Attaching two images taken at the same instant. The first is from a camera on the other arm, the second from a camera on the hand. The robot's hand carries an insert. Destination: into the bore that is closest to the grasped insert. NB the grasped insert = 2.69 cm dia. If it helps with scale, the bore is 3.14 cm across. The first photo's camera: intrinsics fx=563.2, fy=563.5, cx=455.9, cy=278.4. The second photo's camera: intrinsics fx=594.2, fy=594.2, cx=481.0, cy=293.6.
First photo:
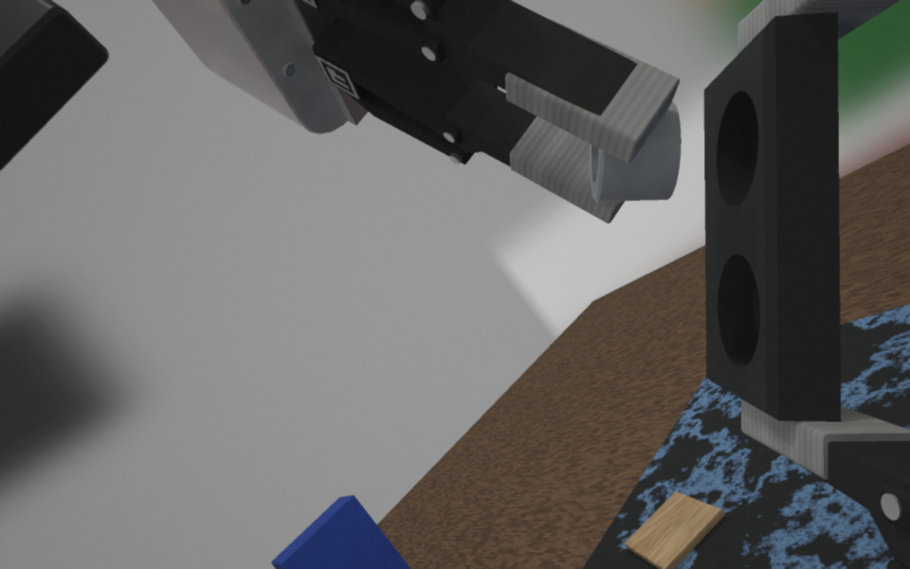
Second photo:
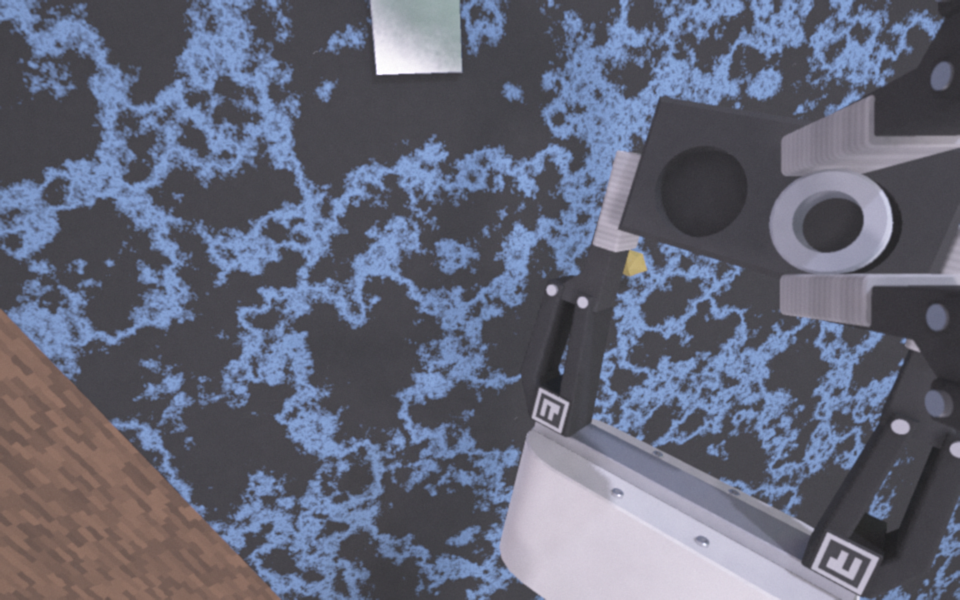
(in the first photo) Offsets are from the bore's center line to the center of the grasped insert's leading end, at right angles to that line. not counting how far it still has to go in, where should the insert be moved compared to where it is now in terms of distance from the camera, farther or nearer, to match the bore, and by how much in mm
farther, 1 mm
